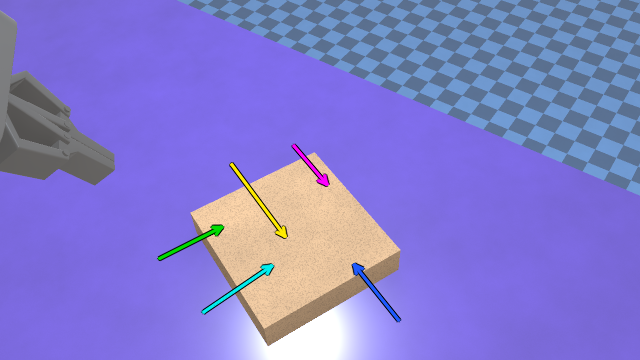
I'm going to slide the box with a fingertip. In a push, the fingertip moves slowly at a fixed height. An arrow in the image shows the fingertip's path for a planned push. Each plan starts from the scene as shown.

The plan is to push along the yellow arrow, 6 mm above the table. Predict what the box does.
It slides along with almost no turn.

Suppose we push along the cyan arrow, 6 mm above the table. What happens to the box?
It slides along with almost no turn.
